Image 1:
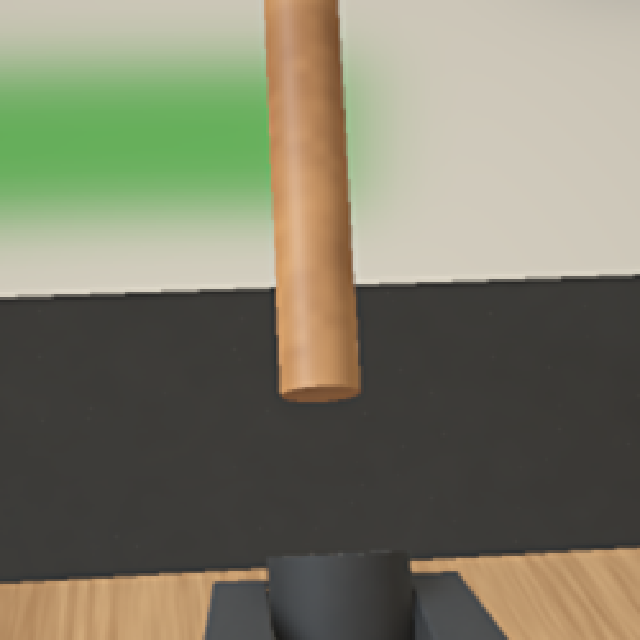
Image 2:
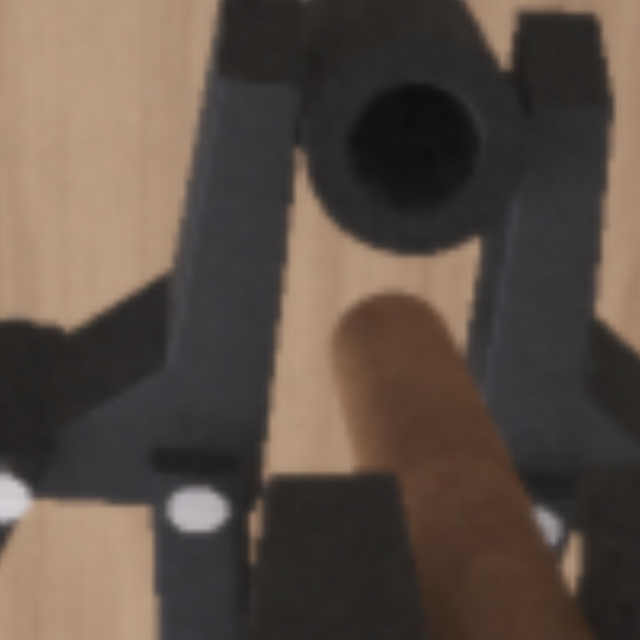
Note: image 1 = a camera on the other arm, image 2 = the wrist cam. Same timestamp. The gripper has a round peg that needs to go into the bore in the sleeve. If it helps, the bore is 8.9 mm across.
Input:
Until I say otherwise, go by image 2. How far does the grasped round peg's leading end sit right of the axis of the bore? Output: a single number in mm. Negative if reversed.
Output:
-2.9
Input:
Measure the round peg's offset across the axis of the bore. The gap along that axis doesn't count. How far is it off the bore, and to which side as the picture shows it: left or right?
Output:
2.9 mm to the left
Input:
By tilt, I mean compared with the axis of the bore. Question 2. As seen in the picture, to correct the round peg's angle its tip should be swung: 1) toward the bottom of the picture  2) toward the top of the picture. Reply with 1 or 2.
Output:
2
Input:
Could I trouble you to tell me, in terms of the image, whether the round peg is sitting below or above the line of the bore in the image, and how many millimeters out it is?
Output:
Below, 9.9 mm
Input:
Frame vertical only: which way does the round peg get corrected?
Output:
Toward the top
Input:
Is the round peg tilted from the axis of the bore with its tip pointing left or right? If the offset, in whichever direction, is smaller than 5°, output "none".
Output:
none
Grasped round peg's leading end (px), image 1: (320,393)
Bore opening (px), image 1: (338,554)
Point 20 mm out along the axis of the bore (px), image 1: (329,375)
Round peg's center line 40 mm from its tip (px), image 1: (302,31)
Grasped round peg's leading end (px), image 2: (391,353)
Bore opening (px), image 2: (416,146)
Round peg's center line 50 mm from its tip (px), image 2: (476,588)
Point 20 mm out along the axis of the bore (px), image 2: (441,217)
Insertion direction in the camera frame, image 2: [-0.05, -0.24, 0.97]
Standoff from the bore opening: 16.6 mm
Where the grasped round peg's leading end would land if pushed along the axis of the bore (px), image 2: (374,284)
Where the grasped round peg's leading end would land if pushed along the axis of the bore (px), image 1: (328,555)
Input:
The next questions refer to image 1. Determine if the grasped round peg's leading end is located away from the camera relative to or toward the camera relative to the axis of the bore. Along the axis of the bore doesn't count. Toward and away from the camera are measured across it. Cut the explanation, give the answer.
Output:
Toward
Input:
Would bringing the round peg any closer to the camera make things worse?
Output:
Yes
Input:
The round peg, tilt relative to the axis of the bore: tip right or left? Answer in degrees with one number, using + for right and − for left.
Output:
0
